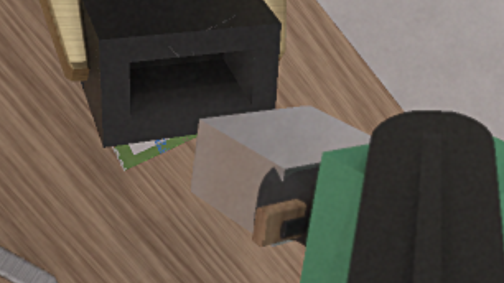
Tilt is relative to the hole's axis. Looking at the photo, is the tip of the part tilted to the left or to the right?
To the left.
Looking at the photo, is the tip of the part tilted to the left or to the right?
To the left.
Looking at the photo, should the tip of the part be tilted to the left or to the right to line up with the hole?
To the right.
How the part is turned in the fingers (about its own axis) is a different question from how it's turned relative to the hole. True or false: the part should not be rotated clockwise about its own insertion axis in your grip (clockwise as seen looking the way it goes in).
True
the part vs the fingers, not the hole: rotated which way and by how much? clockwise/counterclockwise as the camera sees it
clockwise, 17°
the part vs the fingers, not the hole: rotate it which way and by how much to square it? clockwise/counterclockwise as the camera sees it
counterclockwise, 17°
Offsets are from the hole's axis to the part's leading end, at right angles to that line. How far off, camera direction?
1 mm too close to the camera.
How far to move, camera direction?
1 mm away from the camera.
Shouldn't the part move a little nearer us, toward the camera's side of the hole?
No
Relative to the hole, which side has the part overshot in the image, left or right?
Right
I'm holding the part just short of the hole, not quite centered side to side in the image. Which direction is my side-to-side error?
Rightward.
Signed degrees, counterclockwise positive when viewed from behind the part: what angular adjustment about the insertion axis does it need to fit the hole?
+11
